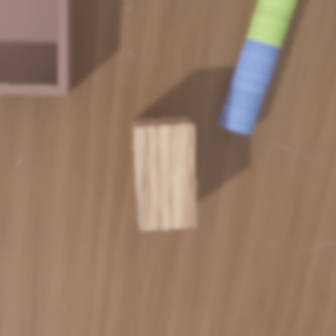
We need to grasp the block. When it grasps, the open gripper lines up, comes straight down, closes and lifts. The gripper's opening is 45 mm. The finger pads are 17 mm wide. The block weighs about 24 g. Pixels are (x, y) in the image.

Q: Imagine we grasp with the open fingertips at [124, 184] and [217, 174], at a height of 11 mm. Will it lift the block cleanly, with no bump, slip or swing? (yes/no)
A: yes
